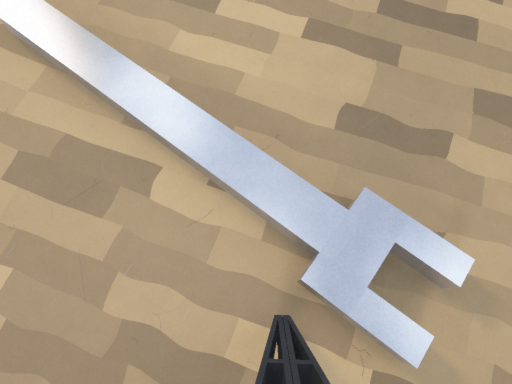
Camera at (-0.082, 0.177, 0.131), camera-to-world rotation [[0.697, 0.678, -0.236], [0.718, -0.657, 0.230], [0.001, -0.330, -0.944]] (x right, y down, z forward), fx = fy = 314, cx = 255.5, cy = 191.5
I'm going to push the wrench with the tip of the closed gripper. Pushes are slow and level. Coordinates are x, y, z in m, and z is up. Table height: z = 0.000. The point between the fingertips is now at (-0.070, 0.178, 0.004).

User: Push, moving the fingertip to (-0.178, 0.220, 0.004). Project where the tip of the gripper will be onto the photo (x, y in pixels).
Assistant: (181, 85)

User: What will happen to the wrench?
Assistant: It slides along with almost no turn.
